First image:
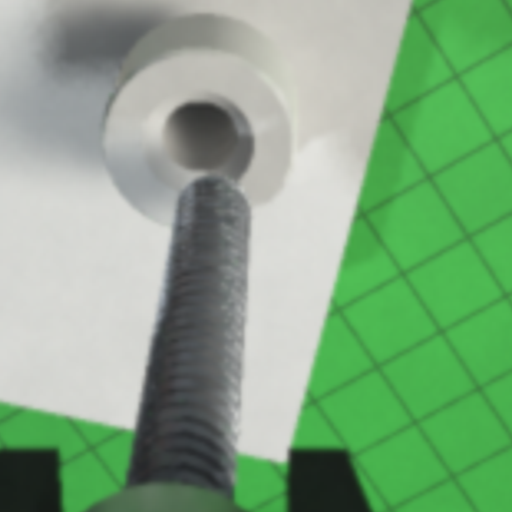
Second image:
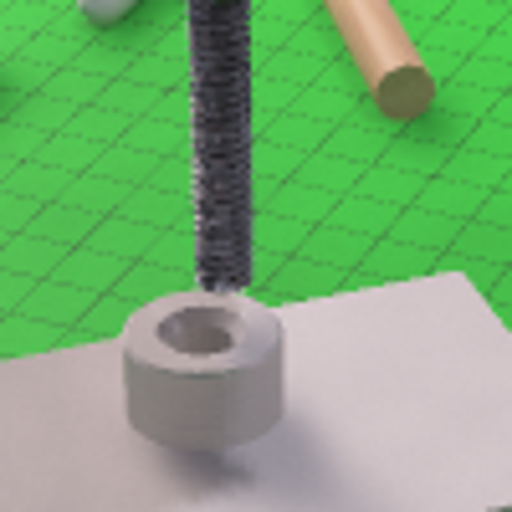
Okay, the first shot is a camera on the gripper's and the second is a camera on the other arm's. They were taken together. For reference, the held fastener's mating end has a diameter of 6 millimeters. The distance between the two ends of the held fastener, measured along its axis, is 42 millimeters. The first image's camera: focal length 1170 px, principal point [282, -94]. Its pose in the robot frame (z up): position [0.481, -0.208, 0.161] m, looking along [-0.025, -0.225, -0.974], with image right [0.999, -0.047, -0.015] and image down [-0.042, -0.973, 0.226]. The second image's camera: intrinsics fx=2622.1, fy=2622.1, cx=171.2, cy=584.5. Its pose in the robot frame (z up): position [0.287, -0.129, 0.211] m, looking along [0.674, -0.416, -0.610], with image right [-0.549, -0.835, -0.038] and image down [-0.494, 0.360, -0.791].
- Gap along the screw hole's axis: 3.7 mm
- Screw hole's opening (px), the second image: [202, 330]
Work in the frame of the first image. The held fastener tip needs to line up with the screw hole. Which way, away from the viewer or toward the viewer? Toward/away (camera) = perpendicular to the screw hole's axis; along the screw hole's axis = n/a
Toward
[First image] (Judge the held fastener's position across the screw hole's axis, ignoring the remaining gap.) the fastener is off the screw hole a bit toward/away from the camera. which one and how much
away, 3.3 mm
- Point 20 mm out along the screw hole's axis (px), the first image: [171, 277]
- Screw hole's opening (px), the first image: [198, 143]
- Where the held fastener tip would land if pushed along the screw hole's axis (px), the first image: [217, 185]
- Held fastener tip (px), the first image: [214, 207]
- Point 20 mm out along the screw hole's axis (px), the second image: [195, 148]
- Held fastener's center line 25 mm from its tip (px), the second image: [219, 44]
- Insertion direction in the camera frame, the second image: [0.04, 0.79, 0.61]
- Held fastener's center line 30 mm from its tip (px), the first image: [180, 485]
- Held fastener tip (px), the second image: [224, 280]
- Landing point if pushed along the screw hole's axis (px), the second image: [225, 312]
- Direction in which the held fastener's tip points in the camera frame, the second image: [0.03, 0.80, 0.60]
